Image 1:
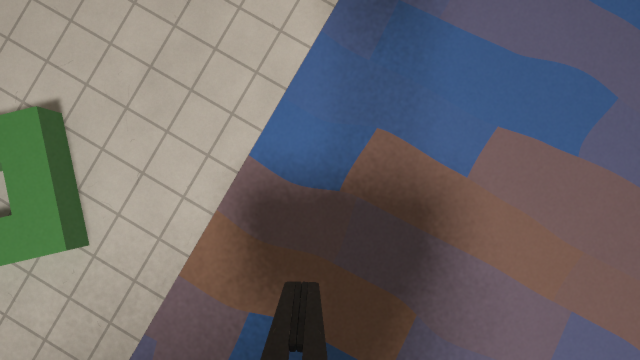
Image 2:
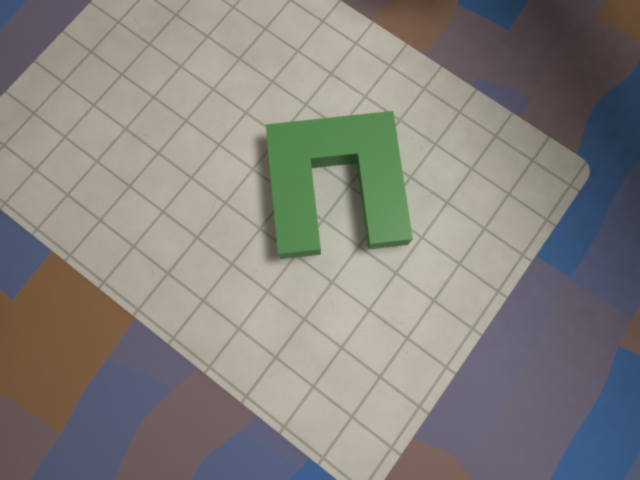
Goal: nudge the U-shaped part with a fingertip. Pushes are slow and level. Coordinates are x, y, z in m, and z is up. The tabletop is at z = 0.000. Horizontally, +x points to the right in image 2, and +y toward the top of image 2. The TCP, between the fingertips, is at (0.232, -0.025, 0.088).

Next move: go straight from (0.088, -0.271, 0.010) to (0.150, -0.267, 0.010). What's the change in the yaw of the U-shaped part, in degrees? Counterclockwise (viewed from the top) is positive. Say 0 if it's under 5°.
18
